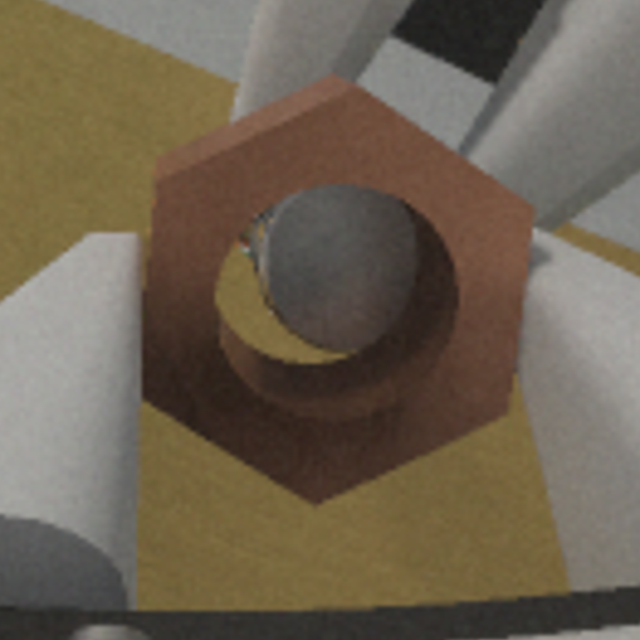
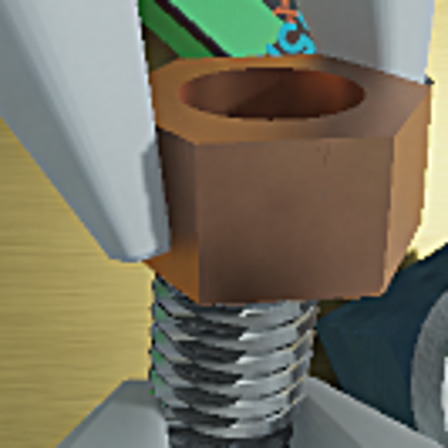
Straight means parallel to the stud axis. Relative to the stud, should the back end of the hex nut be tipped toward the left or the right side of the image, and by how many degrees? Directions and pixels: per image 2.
Toward the right side, 4.2 degrees
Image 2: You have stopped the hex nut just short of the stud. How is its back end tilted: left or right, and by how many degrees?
Left, 4.2°
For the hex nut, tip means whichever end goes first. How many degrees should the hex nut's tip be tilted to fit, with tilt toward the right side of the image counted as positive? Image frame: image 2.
-4.2°
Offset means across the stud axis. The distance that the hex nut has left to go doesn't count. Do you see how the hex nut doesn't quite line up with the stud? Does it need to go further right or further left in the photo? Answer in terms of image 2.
It needs to go further left.
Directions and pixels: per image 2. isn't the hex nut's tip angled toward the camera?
yes
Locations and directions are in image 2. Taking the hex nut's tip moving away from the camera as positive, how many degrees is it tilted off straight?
-1.8°
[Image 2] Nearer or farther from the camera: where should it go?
nearer
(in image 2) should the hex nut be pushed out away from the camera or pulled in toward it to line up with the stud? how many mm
pulled in toward the camera, 2.9 mm
